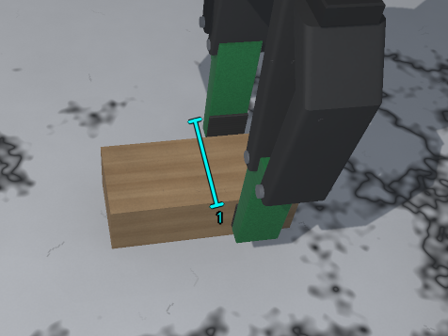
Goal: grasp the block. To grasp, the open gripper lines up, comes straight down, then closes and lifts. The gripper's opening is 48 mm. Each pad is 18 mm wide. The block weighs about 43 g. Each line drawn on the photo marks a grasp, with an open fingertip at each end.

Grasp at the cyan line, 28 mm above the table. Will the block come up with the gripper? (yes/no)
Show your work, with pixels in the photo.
Open fingertips: (195, 120) and (216, 205)
Way in: clear.
Between the pads: nothing. They close 4 mm short of it.
Answer: no
